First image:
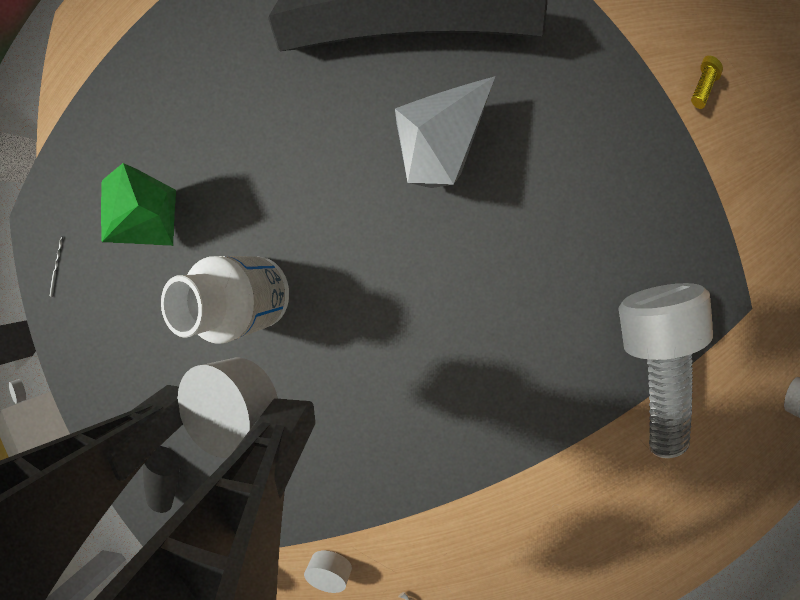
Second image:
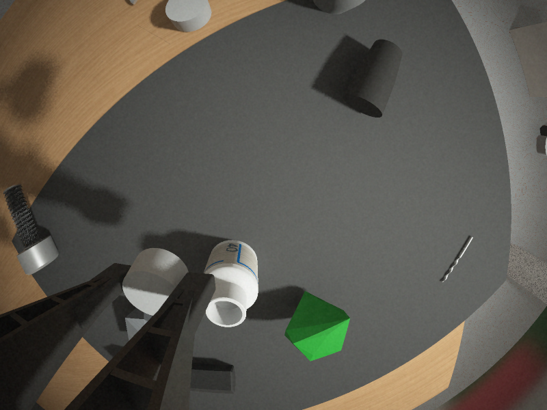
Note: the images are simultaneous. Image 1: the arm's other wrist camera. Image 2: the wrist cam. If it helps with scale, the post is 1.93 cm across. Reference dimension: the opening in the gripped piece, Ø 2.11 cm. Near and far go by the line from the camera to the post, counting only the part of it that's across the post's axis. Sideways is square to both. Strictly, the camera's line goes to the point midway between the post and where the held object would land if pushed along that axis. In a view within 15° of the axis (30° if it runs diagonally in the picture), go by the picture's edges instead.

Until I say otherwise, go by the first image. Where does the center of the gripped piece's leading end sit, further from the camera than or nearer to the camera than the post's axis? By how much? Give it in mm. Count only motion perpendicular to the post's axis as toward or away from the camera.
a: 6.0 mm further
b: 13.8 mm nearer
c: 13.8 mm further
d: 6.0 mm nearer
b

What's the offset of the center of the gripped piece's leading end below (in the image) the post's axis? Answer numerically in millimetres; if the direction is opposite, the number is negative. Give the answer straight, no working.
32.1

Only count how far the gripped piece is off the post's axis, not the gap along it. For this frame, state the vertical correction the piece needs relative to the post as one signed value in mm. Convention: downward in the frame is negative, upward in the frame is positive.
+32.1 mm

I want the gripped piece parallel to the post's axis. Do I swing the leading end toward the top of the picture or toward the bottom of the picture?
up
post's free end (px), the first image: x=180, y=306
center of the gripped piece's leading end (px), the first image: x=243, y=399
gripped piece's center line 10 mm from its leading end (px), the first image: x=221, y=408
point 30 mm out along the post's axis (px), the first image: x=103, y=322
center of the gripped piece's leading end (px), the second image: x=161, y=271
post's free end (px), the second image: x=225, y=313
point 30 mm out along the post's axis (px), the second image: x=218, y=365
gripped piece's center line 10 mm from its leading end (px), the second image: x=155, y=287
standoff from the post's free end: 3.5 mm
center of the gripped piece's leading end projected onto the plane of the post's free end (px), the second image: x=164, y=267
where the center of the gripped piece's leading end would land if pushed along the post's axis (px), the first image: x=249, y=395

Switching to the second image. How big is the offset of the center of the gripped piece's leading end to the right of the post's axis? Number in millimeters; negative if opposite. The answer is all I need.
-32.4

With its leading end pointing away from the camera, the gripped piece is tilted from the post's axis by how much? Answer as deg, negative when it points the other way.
-6

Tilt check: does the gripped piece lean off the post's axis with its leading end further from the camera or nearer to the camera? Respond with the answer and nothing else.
nearer
